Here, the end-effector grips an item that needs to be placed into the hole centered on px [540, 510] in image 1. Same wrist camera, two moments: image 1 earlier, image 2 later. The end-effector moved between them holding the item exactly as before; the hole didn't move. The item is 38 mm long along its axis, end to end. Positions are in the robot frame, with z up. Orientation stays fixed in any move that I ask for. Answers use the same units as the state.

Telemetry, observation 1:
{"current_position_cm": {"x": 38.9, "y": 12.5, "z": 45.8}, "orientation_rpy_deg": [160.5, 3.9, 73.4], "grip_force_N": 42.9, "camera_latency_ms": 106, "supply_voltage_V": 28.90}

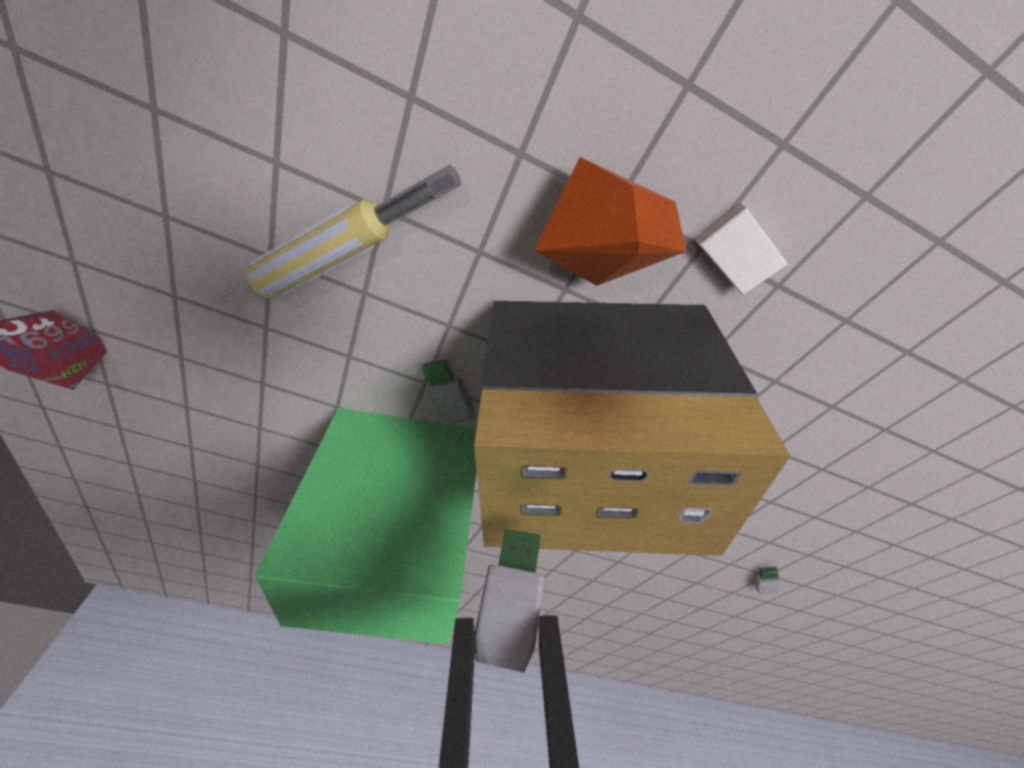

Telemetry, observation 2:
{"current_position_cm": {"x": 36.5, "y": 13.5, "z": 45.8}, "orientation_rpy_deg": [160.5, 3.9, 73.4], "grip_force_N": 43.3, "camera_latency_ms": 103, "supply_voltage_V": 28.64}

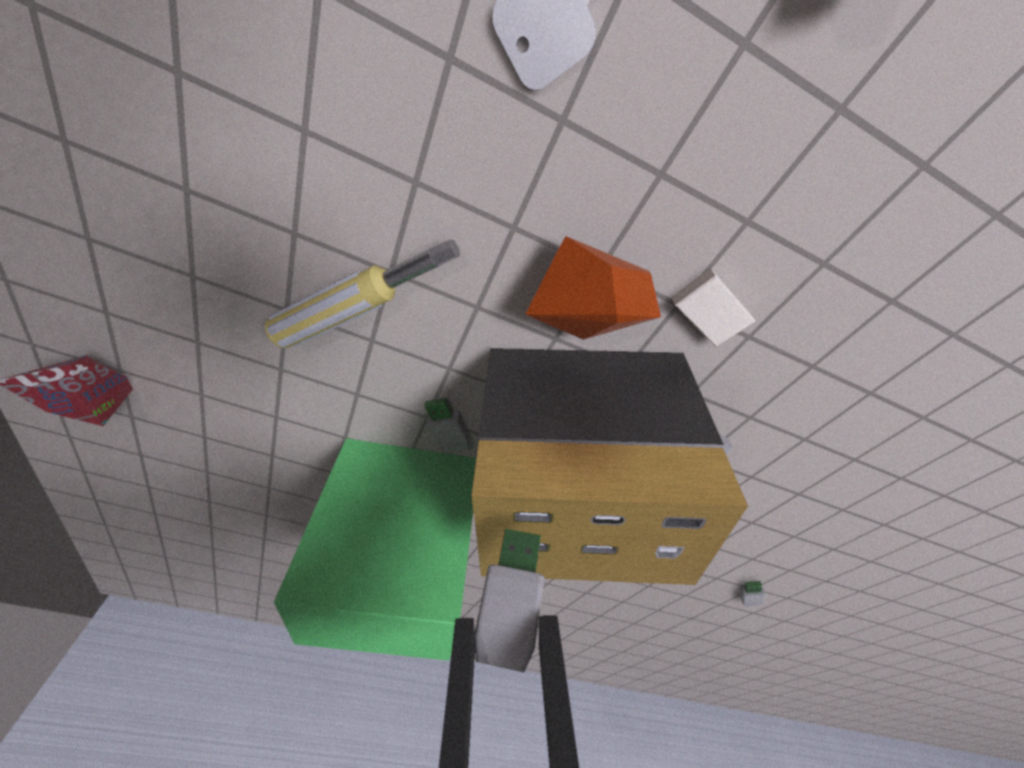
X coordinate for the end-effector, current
36.5
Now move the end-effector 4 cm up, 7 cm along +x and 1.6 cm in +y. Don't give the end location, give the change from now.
{"x": 7.0, "y": 1.6, "z": 4.0}
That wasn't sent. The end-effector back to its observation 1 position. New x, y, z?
{"x": 38.9, "y": 12.5, "z": 45.8}
